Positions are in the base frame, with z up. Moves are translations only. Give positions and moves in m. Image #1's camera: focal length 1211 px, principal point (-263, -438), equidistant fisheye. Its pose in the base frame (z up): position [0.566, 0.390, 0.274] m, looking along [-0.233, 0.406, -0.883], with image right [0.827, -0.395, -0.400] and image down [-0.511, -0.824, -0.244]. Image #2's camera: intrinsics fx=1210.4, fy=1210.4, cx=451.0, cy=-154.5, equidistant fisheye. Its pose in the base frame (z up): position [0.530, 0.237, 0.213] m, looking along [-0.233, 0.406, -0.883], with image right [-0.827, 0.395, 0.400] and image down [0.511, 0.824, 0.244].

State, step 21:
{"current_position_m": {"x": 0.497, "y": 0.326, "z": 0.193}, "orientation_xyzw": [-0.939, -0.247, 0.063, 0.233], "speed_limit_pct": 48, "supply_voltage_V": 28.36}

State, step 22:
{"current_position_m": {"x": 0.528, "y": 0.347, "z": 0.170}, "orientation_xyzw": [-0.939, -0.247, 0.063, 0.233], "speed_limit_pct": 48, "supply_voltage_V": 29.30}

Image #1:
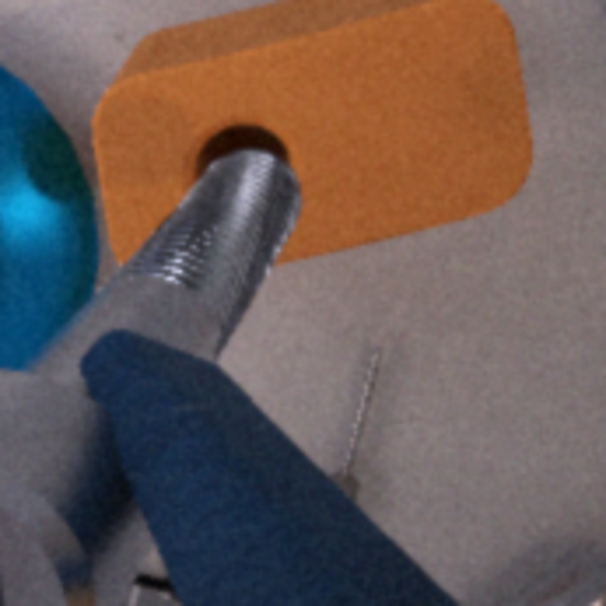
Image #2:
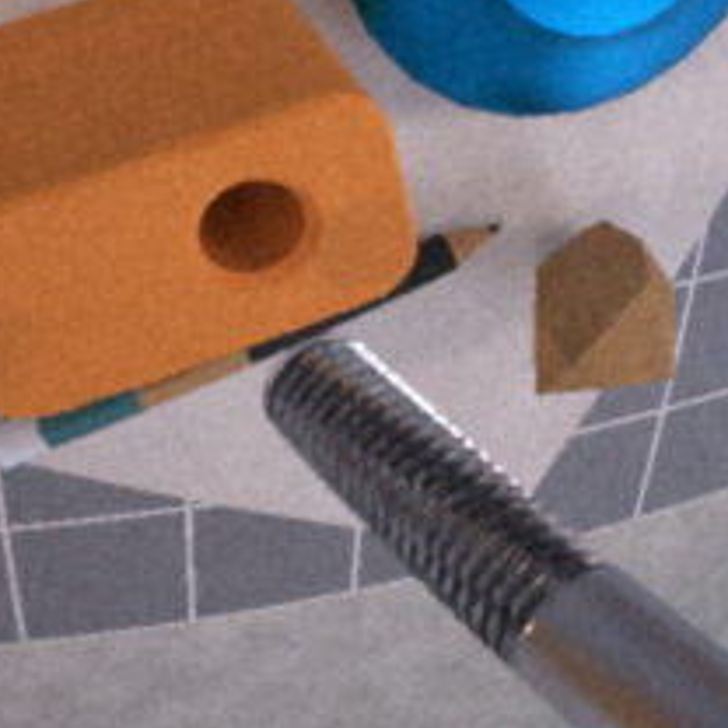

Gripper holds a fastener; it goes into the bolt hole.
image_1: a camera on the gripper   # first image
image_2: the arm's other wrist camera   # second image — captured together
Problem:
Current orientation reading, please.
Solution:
[-0.939, -0.247, 0.063, 0.233]
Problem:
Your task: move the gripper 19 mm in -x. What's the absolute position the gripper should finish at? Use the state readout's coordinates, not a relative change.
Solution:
{"x": 0.509, "y": 0.347, "z": 0.170}
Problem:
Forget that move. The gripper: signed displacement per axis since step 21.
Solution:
{"x": 0.031, "y": 0.021, "z": -0.023}
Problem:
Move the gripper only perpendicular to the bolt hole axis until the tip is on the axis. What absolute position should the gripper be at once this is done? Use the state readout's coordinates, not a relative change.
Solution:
{"x": 0.525, "y": 0.344, "z": 0.170}
